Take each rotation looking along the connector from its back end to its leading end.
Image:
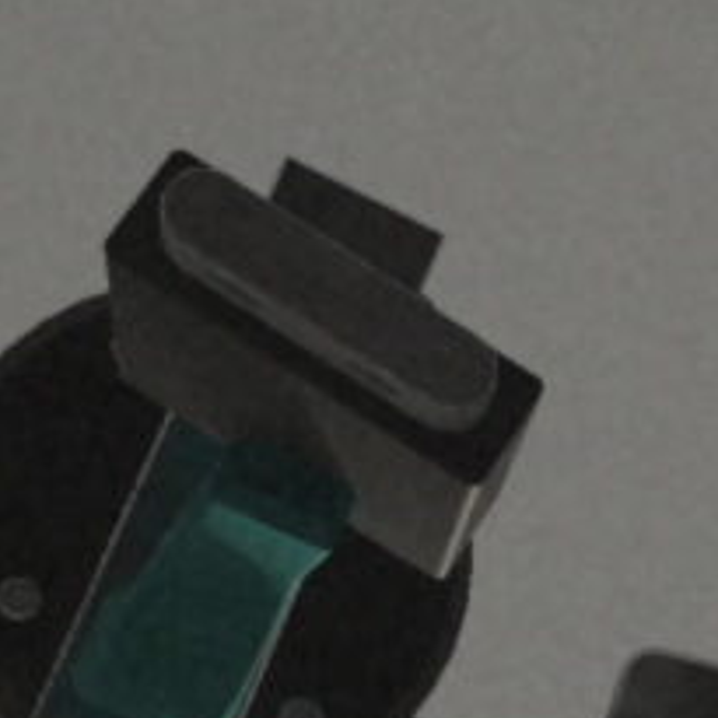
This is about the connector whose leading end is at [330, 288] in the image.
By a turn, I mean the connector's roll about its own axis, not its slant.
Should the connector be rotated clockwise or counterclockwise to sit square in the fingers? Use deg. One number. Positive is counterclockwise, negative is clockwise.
-11
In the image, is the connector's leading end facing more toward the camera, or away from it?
Toward
